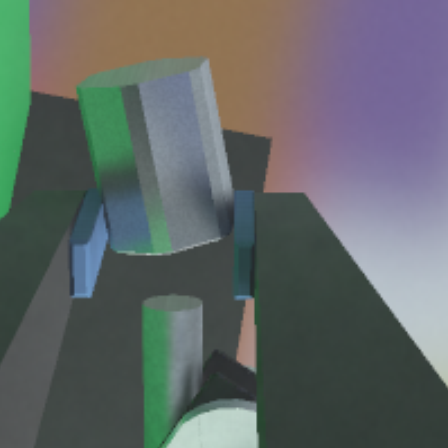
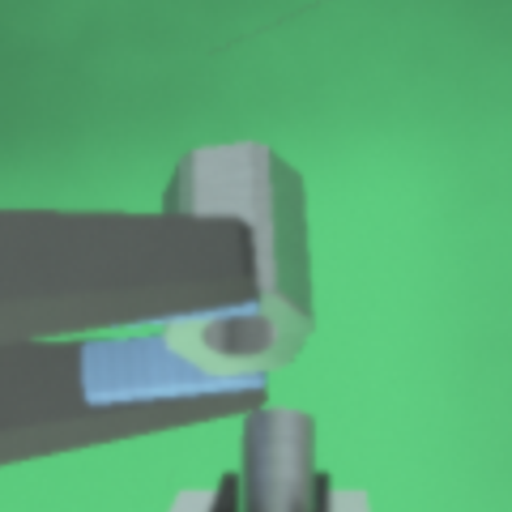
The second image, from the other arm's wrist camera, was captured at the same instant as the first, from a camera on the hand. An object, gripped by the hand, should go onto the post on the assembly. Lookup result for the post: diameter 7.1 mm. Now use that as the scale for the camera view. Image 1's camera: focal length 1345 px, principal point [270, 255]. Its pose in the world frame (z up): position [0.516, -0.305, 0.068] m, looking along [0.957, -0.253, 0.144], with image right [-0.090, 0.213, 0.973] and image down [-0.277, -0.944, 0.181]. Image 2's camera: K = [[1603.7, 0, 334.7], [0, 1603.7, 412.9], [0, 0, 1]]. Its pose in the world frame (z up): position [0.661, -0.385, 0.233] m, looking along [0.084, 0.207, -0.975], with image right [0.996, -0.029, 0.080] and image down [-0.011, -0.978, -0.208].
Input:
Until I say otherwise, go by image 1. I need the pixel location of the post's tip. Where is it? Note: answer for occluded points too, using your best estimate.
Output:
[173, 302]

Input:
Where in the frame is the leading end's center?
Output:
[175, 234]

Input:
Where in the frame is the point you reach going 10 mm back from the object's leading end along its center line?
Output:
[158, 150]

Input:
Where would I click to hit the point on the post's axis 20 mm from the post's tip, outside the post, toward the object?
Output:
[173, 136]

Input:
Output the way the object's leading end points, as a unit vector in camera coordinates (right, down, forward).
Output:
[0.17, 0.94, 0.30]

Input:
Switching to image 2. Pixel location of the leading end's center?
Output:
[239, 334]

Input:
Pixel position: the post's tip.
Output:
[279, 422]

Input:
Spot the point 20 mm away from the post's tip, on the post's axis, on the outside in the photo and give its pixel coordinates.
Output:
[281, 241]

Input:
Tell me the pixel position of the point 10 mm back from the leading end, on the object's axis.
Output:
[236, 256]

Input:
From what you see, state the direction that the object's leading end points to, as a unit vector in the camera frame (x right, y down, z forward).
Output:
[0.06, 0.83, -0.56]

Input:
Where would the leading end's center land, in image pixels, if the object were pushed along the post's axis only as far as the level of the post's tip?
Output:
[237, 420]

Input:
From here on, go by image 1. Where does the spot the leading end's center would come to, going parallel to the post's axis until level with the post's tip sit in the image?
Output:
[175, 312]

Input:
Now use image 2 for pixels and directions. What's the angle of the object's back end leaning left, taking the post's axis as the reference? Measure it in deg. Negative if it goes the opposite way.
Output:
3.1

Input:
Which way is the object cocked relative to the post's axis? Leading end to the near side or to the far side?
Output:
Near side
